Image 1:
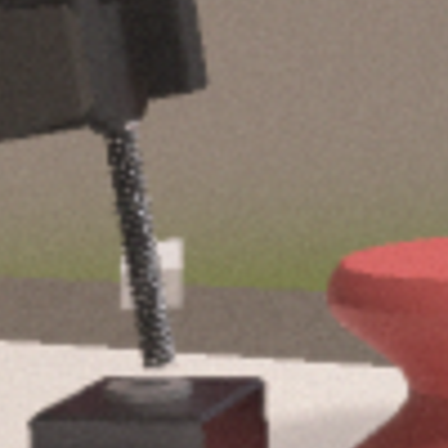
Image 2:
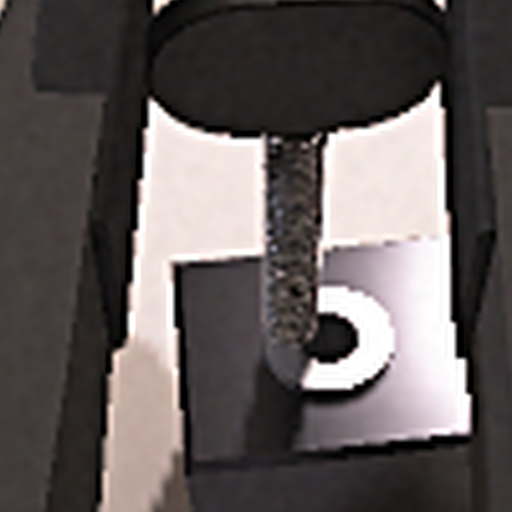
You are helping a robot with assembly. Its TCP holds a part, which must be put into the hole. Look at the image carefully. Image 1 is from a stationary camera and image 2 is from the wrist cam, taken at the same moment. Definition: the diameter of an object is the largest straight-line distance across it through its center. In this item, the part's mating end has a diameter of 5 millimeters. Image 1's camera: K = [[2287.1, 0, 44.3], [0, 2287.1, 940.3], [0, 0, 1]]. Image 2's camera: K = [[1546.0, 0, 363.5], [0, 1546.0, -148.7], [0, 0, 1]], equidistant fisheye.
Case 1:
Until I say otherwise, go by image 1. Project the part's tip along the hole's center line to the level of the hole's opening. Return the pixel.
[160, 379]
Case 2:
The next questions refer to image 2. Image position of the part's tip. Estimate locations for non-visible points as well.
[290, 324]
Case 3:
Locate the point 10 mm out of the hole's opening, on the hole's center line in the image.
[325, 270]
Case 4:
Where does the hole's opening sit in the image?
[328, 337]
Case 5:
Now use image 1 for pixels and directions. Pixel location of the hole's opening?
[148, 383]
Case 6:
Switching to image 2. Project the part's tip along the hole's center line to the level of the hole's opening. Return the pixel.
[291, 335]
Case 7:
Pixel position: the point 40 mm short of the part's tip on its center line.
[298, 41]
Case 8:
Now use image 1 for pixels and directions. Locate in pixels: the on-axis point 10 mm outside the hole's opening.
[144, 307]
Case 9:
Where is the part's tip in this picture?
[160, 366]
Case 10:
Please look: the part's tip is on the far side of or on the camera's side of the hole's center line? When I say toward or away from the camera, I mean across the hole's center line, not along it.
Far side
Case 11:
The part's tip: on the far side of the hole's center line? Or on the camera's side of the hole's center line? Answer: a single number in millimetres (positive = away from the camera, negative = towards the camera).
+2.9
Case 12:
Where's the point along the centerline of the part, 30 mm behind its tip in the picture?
[120, 135]
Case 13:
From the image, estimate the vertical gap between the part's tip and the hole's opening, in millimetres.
1.7 mm
